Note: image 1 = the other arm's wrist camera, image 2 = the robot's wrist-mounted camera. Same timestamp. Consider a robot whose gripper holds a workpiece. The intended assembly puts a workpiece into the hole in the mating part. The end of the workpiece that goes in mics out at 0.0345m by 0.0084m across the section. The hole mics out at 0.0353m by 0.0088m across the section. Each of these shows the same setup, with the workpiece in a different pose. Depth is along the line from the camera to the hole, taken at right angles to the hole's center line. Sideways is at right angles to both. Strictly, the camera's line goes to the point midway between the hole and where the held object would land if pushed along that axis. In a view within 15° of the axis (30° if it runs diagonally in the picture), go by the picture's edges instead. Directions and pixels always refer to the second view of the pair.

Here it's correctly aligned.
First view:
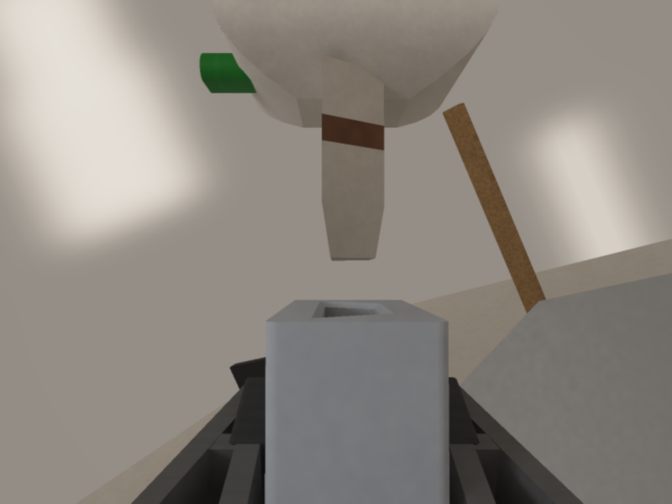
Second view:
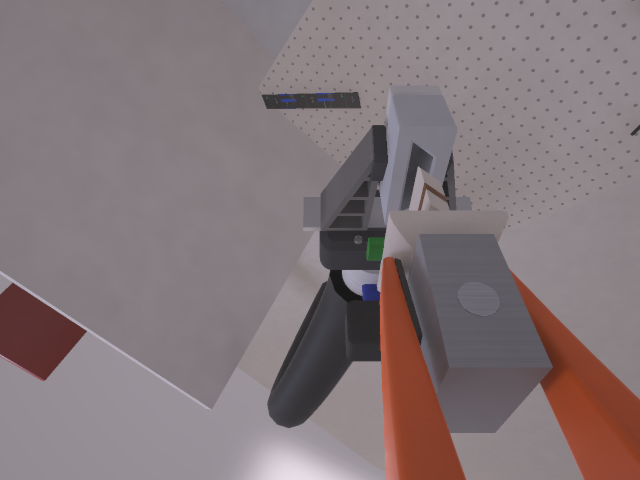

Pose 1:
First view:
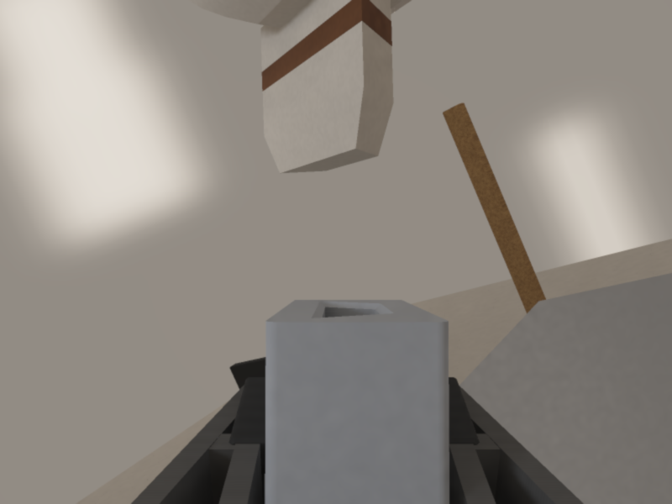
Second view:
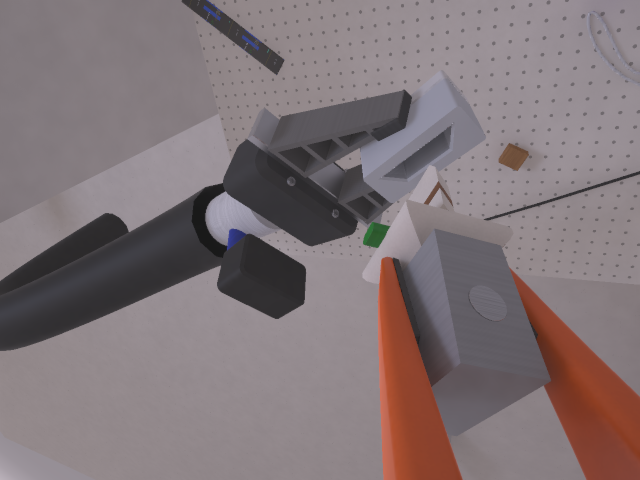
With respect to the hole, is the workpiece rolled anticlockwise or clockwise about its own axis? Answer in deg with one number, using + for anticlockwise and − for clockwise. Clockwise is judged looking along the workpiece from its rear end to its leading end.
27

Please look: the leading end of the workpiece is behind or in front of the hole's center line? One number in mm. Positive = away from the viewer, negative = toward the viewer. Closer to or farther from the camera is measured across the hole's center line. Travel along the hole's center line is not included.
-2
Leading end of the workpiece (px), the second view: [421, 192]
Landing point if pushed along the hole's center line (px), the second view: [412, 159]
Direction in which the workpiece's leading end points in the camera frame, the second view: [0.05, -0.73, 0.68]

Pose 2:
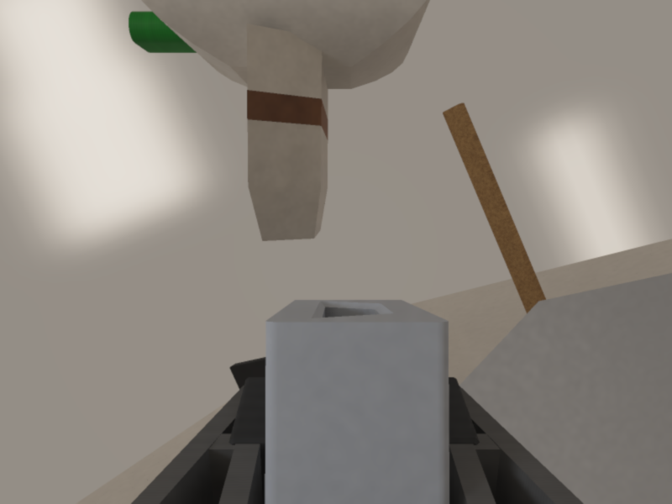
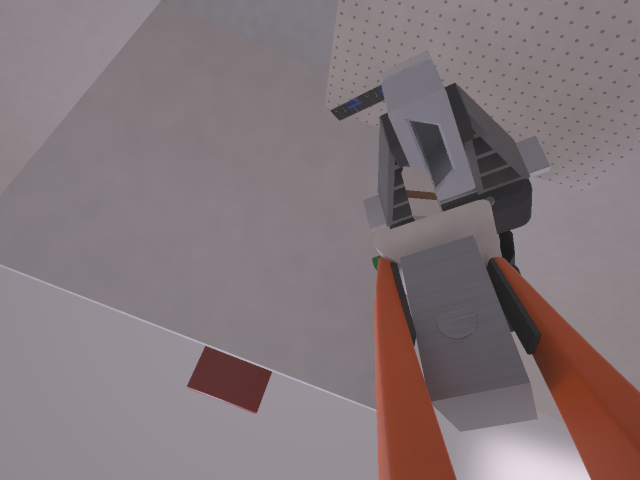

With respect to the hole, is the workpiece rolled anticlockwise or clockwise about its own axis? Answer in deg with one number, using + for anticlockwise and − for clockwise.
-1

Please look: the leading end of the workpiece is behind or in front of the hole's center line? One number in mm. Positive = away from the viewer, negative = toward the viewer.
4
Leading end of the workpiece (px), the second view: [421, 185]
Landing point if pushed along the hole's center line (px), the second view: [416, 167]
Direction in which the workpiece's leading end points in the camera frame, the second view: [-0.07, -0.80, 0.60]

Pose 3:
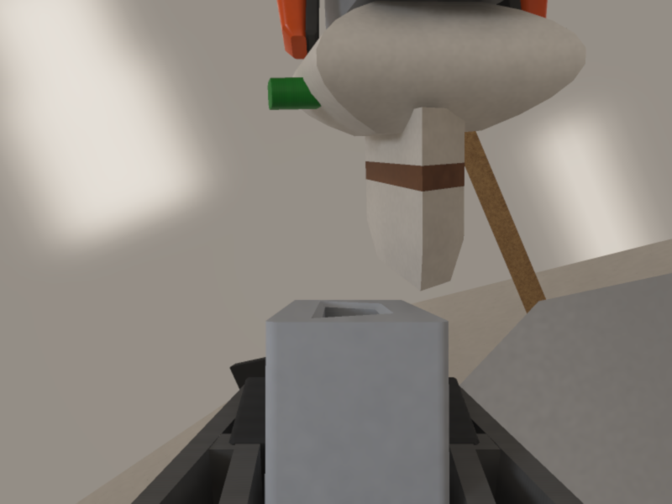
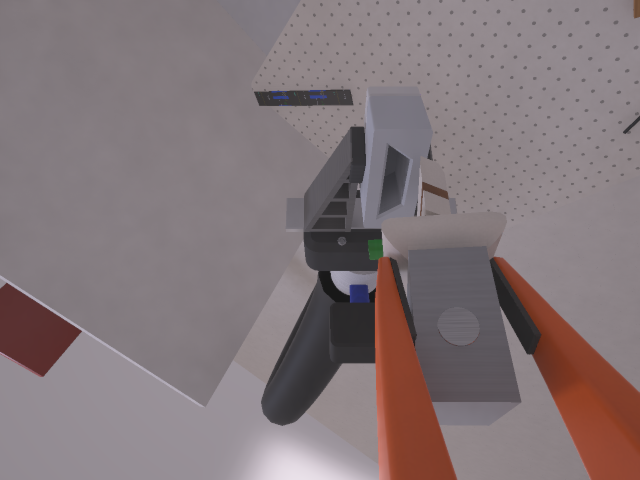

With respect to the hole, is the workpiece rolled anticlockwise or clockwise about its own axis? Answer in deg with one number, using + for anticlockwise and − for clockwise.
9

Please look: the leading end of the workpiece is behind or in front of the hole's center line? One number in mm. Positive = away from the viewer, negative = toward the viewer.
-3
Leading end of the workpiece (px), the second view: [428, 178]
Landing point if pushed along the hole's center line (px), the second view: [425, 169]
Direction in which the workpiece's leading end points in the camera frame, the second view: [0.03, -0.86, 0.51]

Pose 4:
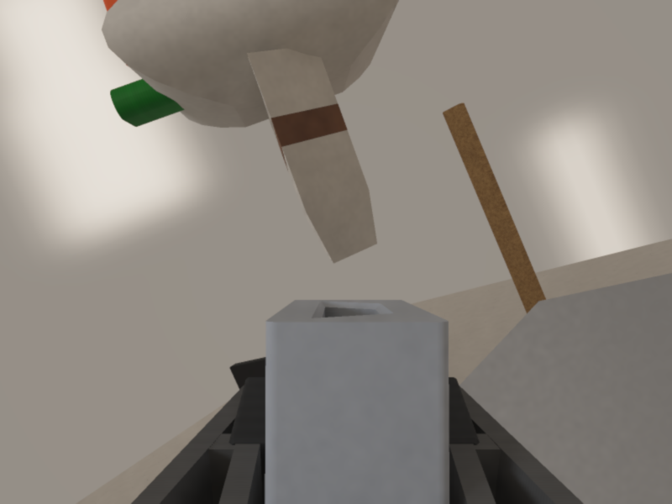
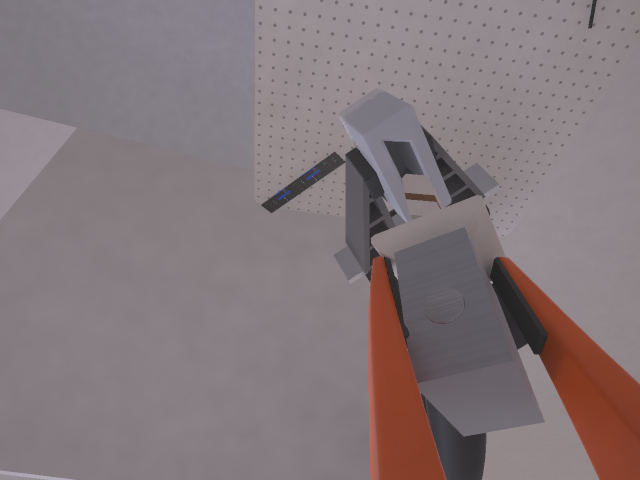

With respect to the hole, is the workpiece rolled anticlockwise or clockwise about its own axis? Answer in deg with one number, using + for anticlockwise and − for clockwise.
3

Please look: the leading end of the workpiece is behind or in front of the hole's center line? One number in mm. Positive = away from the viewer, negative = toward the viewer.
6
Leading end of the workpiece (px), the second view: [426, 193]
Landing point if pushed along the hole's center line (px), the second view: [415, 184]
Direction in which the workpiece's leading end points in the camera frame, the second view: [0.00, -0.72, 0.69]

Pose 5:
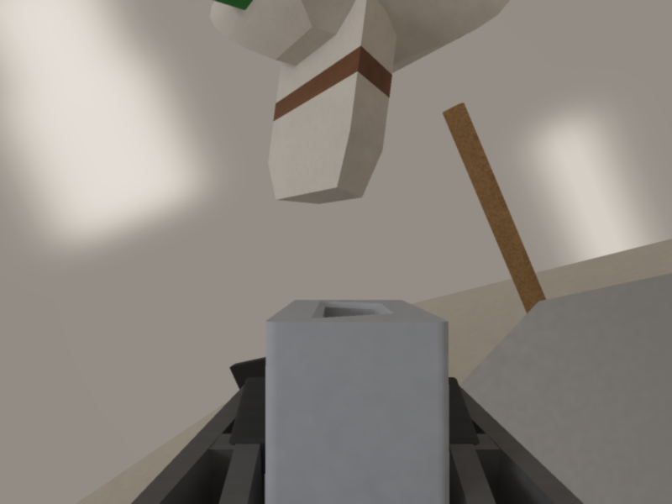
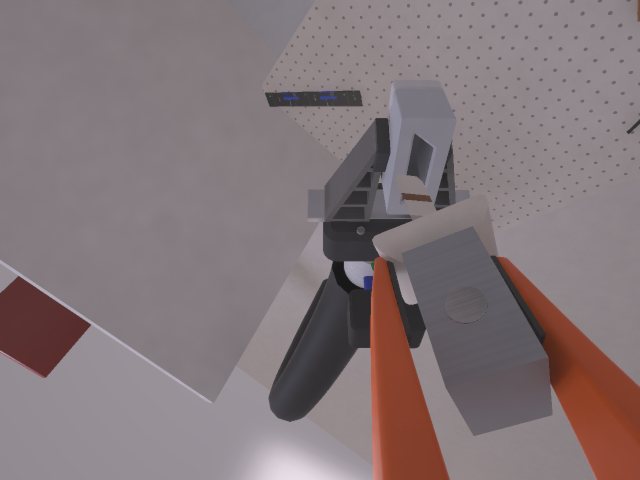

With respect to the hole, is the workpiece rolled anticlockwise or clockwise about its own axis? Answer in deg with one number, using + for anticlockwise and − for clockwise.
25

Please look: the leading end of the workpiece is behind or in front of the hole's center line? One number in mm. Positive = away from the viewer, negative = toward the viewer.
-3
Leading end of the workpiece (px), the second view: [413, 194]
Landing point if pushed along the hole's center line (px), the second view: [407, 167]
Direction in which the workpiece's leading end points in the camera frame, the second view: [-0.12, -0.71, 0.69]
